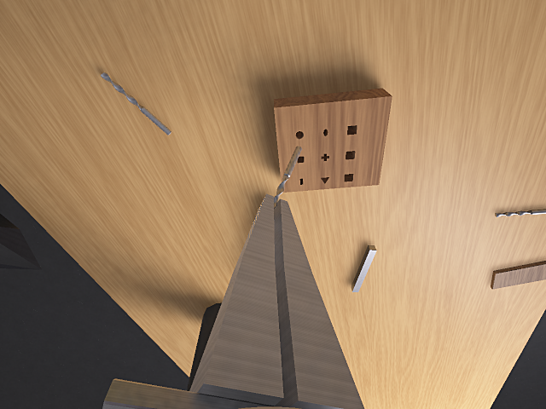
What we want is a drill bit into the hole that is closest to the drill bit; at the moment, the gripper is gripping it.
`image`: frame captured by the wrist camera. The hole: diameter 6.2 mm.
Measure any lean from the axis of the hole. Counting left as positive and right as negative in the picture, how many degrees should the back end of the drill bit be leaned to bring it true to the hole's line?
-25°

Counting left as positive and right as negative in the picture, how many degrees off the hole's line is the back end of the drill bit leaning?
25°

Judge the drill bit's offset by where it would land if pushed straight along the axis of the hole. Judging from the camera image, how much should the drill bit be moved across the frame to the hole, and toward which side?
2.0 mm toward the right

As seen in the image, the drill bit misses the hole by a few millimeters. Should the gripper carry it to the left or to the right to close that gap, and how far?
To the right, 2.0 mm

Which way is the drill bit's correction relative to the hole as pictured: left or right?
Right

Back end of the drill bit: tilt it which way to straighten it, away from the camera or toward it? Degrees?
Toward the camera, 17°

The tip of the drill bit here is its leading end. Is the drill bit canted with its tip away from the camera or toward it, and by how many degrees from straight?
Tip toward the camera, 17°

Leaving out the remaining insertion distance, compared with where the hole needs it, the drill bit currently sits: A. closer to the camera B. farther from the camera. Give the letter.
B

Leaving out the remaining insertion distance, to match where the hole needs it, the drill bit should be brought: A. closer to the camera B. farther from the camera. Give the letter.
A

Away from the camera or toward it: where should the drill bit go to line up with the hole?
Toward it
